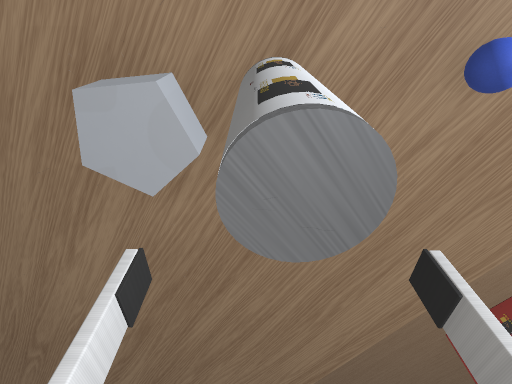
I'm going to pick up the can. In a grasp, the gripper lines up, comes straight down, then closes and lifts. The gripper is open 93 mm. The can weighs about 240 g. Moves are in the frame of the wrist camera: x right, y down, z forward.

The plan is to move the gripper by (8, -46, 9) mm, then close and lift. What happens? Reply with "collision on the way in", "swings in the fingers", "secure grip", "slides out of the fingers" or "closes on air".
secure grip

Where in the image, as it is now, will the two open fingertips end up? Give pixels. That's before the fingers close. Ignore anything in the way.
(178, 135) and (421, 137)

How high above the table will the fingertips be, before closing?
102 mm

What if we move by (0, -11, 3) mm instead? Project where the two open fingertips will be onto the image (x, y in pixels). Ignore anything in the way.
(151, 231) and (410, 233)

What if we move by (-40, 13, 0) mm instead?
(33, 301) and (301, 302)
